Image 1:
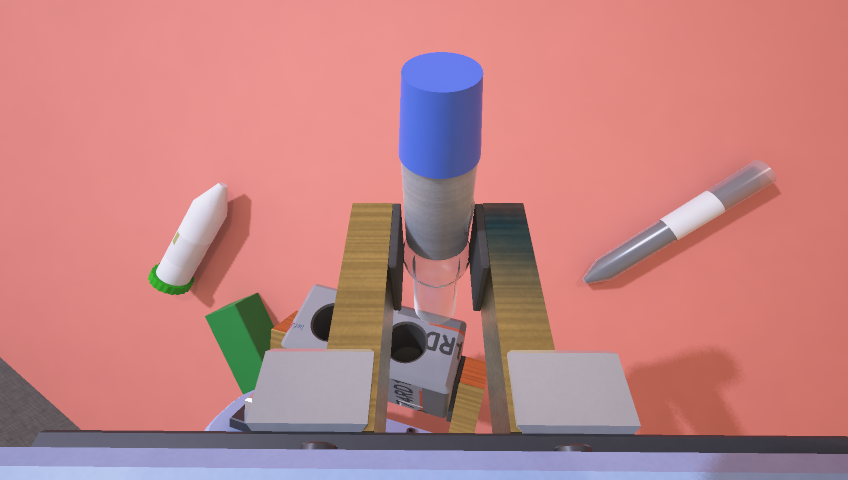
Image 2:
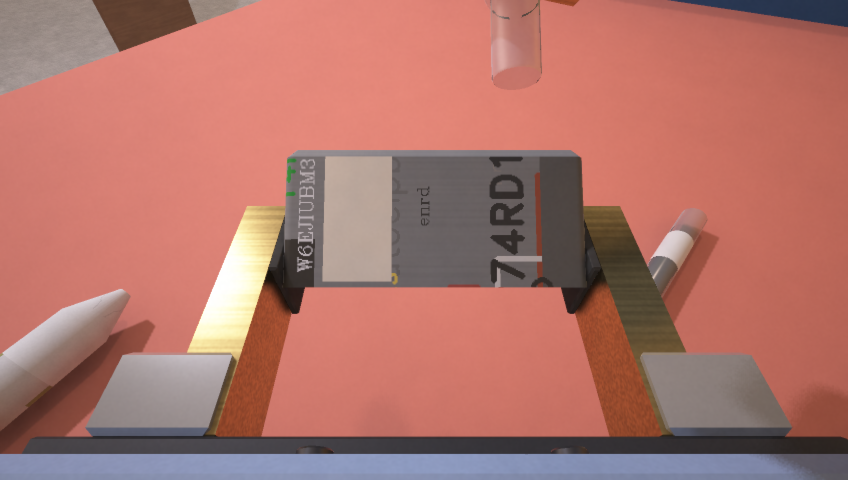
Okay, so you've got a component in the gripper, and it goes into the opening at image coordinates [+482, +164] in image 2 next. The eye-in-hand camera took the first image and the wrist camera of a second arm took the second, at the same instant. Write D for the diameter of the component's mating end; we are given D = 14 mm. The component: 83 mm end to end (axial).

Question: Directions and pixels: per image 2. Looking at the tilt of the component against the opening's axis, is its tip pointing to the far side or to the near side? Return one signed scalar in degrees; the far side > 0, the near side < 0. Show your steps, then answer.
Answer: Tip at [516, 78]
20 mm back along its center line: [514, 12]
If it were straight, that would be at [514, 12]
The difference has a component of 0.0 px to the near side
At about 2.27 px/mm, that's 0.0 / 2.27 = 0.0 mm
Its back end leans asin(0.0 / 20) = 0° that way
Final answer: 0
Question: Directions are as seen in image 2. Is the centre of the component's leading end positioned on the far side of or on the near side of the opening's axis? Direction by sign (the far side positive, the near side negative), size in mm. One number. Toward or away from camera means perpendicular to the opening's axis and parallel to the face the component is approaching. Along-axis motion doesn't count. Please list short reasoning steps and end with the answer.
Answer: Image 2: tip at [516, 78], opening at [482, 164]
Image 1: tip at [434, 306], opening at [405, 341]
Let g be the gap along the axis, d the offset away from image 2's camera, and s the offset to the right in image 2
s ≈ 9.6 mm
In image 2 it looks 23.4 mm out along the axis: 0.96 g - 0.27 d + 0.01 s = 23.4
In image 1 it looks 10.4 mm out along the axis: 0.43 g + 0.75 d - 0.51 s = 10.4
Solving: g = 25.8 mm, d = 5.6 mm
Final answer: 5.6
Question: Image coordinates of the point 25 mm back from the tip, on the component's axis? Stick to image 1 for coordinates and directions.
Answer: [436, 263]
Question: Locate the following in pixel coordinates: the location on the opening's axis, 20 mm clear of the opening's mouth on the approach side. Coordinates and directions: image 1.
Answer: [403, 316]
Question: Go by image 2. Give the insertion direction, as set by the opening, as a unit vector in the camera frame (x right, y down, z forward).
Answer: [0.00, 1.00, -0.09]
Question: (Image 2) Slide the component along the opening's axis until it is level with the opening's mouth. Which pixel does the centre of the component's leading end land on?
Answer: [518, 167]
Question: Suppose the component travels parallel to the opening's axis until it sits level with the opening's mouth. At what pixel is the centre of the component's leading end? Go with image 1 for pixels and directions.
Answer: [433, 340]
